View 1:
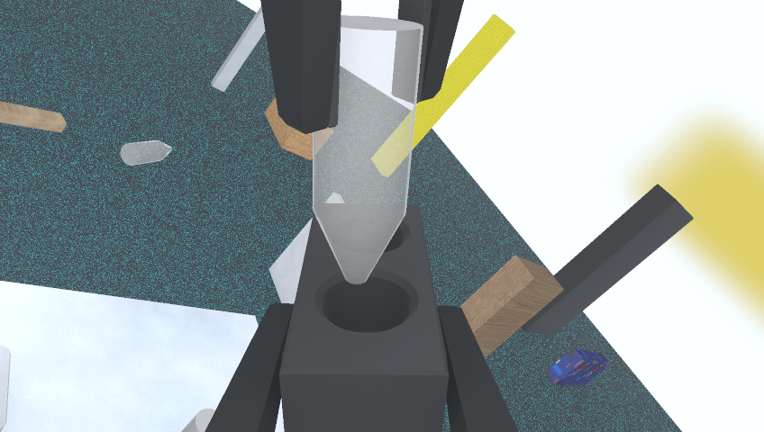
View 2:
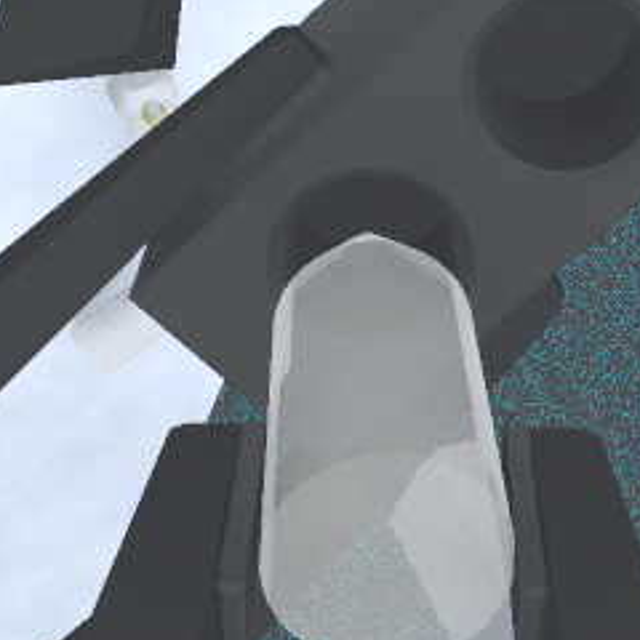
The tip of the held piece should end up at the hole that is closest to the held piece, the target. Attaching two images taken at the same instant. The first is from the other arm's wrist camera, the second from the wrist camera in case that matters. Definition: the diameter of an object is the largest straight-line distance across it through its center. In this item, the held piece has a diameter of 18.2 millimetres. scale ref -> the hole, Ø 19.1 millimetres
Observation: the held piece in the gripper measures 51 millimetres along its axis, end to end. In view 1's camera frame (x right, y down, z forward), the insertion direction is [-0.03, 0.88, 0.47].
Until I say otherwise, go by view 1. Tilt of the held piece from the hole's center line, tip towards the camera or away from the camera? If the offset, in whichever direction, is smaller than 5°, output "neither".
neither

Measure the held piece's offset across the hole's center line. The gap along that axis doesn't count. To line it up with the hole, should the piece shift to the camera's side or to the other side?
the camera's side

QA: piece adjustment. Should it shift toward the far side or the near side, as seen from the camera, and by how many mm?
Near side, 2.0 mm

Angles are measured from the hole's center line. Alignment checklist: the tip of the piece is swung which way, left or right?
left

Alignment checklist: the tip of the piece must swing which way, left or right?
right
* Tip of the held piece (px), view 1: (356, 278)
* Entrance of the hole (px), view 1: (366, 297)
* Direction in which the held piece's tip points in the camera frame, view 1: [-0.06, 0.89, 0.45]
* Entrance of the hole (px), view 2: (370, 265)
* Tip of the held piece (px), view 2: (368, 253)
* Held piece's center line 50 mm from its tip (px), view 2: (388, 558)
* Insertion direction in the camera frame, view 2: [-0.03, -0.37, 0.93]
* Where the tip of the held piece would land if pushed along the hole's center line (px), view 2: (368, 238)
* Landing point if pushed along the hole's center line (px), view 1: (356, 291)

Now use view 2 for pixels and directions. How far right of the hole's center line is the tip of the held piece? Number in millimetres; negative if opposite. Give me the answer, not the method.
-0.3
